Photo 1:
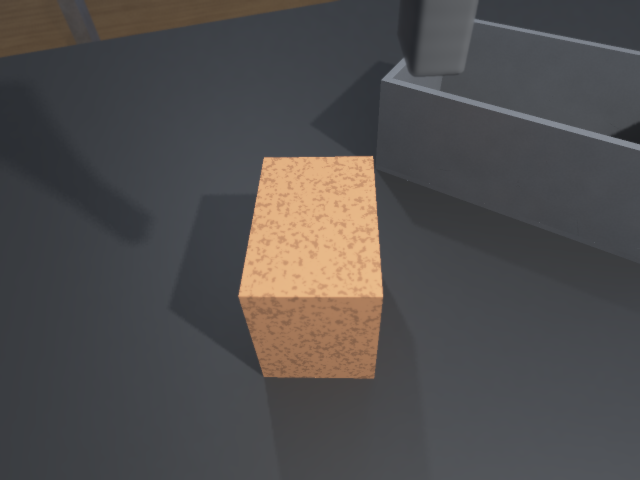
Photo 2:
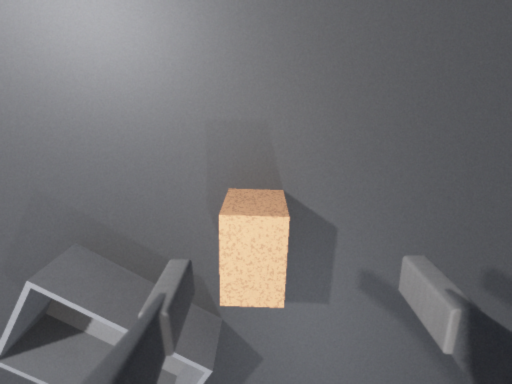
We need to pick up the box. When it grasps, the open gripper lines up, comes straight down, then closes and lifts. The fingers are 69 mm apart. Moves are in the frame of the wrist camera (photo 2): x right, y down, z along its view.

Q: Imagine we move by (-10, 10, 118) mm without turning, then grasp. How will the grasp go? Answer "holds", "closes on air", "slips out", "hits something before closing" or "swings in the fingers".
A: holds

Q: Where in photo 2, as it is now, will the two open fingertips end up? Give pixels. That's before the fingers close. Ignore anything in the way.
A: (214, 243) and (307, 241)

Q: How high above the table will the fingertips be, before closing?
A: 20 mm

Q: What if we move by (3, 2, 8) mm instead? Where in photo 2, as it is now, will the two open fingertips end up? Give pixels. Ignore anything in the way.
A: (205, 276) and (396, 273)
